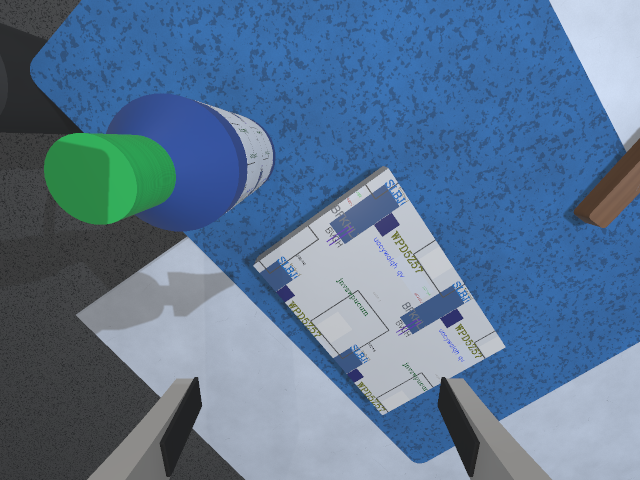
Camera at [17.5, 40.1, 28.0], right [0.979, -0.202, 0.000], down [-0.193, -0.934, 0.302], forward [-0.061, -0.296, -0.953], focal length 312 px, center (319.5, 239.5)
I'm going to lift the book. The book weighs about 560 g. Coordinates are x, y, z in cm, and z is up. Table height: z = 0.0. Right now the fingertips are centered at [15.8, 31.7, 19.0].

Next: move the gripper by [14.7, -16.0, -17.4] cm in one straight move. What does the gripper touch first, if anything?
The book

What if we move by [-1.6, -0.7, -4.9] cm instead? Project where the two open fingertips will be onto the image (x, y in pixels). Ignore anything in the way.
[208, 335] and [374, 335]

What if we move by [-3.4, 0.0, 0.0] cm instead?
[112, 406] and [346, 406]

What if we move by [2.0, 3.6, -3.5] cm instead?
[247, 254] and [447, 254]

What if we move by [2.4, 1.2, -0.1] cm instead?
[255, 350] and [503, 350]

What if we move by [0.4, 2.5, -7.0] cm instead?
[238, 256] and [395, 256]

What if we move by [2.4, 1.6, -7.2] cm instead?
[279, 263] and [433, 263]

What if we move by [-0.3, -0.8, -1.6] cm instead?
[213, 378] and [418, 378]

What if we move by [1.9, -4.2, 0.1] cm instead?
[279, 469] and [497, 469]
